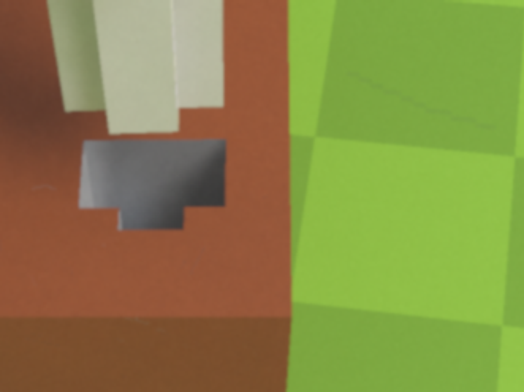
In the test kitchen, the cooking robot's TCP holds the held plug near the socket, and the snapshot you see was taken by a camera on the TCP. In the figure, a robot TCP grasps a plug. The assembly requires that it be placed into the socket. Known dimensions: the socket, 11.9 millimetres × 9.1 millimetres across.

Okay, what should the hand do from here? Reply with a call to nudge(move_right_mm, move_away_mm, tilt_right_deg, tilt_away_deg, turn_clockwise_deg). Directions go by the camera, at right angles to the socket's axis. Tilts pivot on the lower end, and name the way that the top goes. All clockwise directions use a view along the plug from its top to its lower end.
nudge(0.0, 0.0, 0, 0, 2)
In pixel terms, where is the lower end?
x=144, y=76
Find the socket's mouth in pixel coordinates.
x=153, y=173
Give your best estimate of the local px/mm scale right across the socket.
12.2
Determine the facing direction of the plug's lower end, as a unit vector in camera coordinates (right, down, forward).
[0.06, 0.43, 0.90]
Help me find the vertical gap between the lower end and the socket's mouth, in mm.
11.4
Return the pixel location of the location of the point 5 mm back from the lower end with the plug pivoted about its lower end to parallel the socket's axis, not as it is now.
x=140, y=27
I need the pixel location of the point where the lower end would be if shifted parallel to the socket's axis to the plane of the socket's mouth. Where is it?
x=152, y=173
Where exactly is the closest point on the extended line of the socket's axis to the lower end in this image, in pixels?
x=145, y=76
